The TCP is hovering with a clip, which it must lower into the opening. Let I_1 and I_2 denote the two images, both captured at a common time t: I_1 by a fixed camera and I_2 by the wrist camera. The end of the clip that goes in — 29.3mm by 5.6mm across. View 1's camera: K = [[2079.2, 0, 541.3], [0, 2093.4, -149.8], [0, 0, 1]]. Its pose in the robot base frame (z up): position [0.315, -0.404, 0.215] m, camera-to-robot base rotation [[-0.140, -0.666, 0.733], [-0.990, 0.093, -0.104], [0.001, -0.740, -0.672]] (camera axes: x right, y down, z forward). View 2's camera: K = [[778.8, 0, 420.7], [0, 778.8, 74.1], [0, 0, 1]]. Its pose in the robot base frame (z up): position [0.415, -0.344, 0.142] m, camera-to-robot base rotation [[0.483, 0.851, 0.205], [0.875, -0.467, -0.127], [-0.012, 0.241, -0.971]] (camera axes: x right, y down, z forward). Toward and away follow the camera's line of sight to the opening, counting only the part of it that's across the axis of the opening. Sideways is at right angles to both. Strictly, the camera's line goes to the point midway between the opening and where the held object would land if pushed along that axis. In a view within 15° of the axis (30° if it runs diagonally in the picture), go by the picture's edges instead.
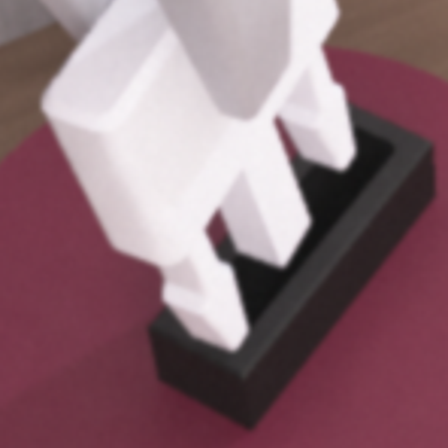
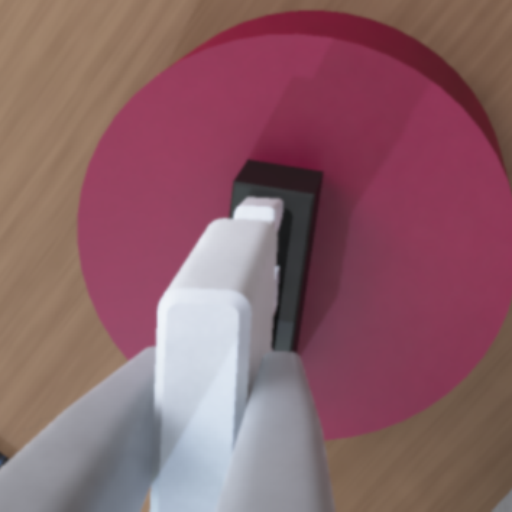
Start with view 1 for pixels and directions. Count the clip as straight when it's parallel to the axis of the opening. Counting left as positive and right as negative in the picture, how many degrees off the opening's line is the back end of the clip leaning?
8°

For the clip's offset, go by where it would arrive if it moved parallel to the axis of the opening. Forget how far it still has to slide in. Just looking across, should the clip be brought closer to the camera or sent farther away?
farther away

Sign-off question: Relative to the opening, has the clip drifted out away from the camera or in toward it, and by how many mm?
In toward the camera, 2.5 mm

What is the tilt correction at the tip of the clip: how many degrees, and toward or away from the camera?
4° toward the camera

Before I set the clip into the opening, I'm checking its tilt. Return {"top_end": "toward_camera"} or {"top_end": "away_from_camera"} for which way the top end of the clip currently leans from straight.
{"top_end": "toward_camera"}

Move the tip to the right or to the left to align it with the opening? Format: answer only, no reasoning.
Right

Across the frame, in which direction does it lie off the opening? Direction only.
left

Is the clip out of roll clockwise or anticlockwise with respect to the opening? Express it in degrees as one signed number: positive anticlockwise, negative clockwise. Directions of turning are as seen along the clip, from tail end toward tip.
5

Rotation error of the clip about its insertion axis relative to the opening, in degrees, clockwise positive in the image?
-5

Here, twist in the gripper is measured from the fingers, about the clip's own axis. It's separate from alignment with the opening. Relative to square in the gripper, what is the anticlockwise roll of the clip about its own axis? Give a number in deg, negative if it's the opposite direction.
0

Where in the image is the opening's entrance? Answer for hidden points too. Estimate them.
[296, 228]

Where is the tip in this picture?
[275, 238]

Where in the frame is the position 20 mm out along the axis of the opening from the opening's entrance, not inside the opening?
[280, 106]

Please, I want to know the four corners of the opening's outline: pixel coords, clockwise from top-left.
[349, 122], [400, 146], [237, 345], [183, 317]

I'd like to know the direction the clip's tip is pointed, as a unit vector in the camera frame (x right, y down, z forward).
[0.12, 0.67, 0.73]

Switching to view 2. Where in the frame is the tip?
[259, 283]

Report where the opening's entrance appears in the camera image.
[259, 296]

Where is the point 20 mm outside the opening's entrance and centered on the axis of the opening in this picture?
[226, 375]

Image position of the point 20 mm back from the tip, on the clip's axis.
[238, 343]

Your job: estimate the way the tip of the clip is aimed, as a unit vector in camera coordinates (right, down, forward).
[-0.07, -0.11, 0.99]

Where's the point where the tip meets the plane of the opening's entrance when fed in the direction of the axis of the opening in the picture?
[262, 276]

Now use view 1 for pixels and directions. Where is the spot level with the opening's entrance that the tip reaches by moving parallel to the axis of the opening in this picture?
[276, 250]

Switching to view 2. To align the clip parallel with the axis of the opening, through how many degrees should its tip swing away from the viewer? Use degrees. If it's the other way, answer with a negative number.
-9
